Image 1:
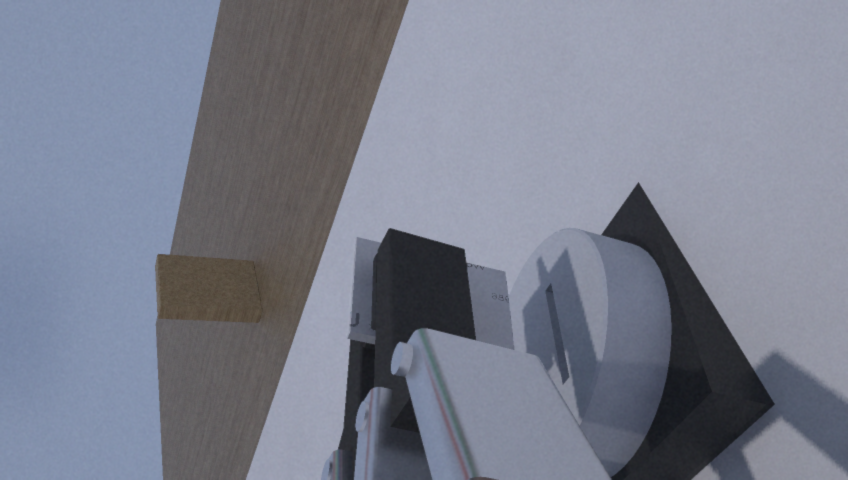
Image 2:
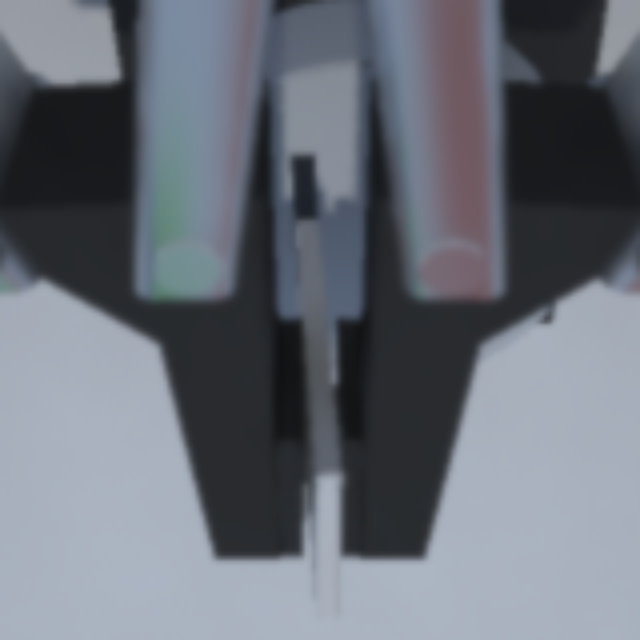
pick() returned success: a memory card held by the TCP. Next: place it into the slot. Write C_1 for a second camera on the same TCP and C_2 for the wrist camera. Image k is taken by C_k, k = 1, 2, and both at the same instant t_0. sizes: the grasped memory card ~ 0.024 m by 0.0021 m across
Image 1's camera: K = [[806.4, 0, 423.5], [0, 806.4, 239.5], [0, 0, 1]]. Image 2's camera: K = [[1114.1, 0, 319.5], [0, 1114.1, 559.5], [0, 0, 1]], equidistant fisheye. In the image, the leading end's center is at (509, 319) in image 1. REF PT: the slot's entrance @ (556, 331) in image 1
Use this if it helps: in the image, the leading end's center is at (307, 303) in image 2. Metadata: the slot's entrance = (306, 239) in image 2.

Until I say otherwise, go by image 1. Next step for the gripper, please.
It's lined up and straight, so slide it straight in.
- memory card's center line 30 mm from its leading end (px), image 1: (361, 287)
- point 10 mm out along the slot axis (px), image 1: (511, 320)
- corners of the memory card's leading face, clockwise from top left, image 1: (506, 271), (517, 365), (512, 372), (502, 278)
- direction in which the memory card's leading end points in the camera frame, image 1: [0.95, 0.22, 0.23]
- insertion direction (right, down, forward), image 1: [0.93, 0.24, 0.26]
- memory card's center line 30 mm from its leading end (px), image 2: (326, 537)
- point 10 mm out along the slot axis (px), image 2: (308, 300)
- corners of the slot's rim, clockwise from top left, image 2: (289, 154), (315, 153), (321, 315), (298, 315)
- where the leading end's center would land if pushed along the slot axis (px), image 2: (305, 240)
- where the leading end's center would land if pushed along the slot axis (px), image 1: (556, 330)
